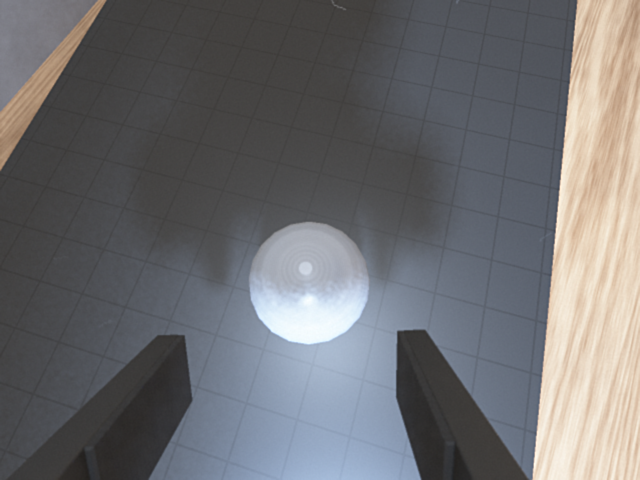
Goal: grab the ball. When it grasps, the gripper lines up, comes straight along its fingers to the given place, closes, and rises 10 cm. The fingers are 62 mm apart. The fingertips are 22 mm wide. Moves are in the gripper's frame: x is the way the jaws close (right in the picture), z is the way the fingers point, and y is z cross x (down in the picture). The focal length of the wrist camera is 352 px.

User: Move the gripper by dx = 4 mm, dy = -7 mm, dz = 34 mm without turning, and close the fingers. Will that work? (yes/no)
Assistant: yes
